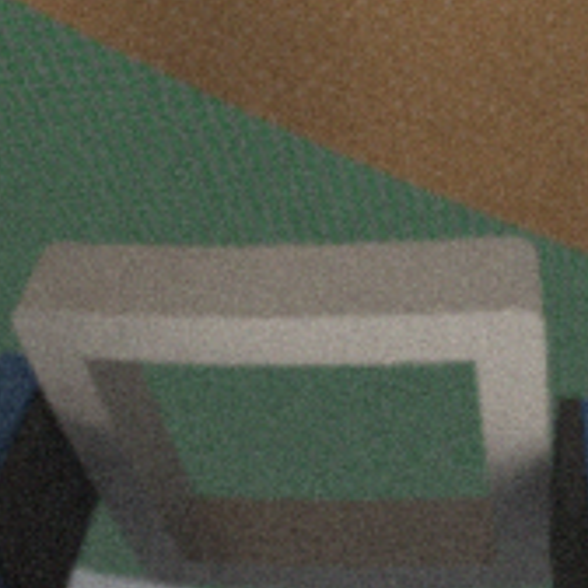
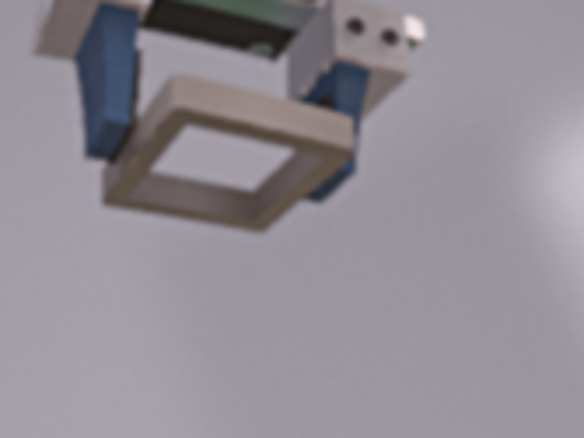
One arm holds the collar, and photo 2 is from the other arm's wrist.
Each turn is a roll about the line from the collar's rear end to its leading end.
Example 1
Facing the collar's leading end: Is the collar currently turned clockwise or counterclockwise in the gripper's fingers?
Clockwise
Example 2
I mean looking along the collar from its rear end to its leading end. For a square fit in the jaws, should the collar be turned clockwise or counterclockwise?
Clockwise
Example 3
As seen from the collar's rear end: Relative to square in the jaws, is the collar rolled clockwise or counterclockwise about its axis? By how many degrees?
Counterclockwise, 4°
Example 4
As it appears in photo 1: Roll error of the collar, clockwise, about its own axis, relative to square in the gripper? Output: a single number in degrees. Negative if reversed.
-4
